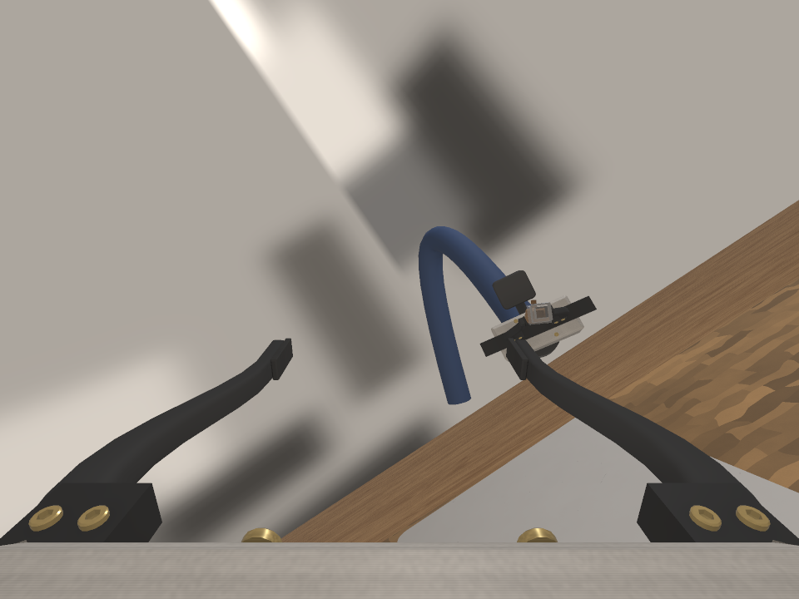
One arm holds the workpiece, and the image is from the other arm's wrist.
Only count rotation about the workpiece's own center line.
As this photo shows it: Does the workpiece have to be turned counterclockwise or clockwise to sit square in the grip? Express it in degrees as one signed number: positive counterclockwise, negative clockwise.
19

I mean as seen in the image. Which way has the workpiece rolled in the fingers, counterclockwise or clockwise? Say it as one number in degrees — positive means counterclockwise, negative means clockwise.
-19

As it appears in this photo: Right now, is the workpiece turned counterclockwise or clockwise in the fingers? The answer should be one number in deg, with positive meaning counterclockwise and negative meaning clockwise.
-19

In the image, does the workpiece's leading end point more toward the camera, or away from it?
Toward

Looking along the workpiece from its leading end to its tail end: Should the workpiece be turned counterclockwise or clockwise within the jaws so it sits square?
Counterclockwise
